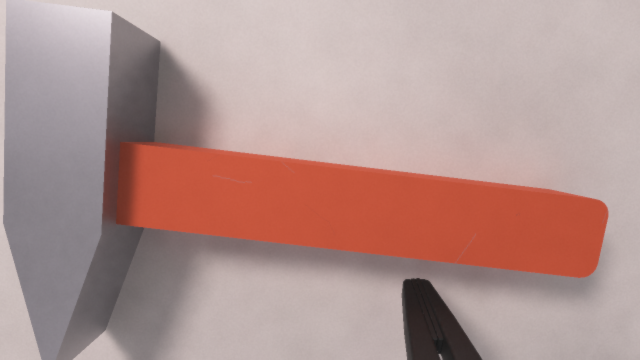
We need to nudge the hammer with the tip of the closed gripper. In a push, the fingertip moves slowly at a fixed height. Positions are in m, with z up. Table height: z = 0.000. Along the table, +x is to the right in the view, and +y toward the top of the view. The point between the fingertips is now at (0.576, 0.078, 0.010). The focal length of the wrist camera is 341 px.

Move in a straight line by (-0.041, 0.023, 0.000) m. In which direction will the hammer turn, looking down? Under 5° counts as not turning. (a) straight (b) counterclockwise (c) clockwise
b

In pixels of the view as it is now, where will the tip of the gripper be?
(292, 218)

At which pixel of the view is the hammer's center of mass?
(111, 167)
